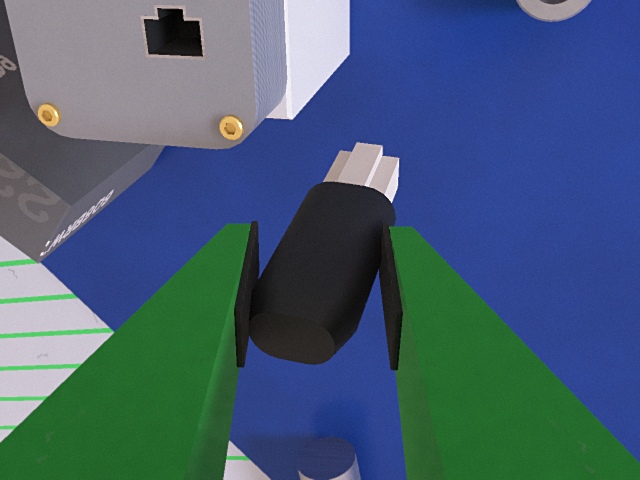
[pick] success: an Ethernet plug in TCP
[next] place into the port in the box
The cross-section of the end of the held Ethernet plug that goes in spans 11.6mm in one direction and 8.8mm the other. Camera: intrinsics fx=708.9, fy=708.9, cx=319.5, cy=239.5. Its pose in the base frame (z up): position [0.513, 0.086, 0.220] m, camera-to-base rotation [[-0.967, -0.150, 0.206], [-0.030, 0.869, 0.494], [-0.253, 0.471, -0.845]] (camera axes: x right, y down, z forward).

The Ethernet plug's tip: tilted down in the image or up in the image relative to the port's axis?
Up
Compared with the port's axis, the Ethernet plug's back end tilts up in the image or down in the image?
Down
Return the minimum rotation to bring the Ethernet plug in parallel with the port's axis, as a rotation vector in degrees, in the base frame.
[7, -2, 0]
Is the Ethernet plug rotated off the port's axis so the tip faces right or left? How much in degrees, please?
2° right
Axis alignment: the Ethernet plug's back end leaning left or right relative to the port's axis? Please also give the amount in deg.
2° left
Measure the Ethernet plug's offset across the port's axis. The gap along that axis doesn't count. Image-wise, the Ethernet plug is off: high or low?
Low
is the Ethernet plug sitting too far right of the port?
yes
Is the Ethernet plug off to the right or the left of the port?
It's off to the right.
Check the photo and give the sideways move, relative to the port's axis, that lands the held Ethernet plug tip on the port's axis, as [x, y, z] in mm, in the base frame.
[43.2, -19.5, 0.0]
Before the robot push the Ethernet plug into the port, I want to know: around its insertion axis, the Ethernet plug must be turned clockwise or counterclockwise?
Counterclockwise
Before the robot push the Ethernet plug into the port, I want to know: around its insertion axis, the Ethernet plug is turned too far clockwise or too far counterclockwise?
Too far clockwise
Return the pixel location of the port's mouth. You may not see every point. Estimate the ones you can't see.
(173, 37)
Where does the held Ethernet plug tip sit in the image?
(369, 168)
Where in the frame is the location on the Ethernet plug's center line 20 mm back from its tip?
(342, 225)
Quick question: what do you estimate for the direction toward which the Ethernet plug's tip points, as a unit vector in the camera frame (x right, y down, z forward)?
[0.28, -0.57, 0.77]
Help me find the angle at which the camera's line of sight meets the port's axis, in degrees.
29
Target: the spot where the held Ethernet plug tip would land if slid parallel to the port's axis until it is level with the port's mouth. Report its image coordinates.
(376, 154)
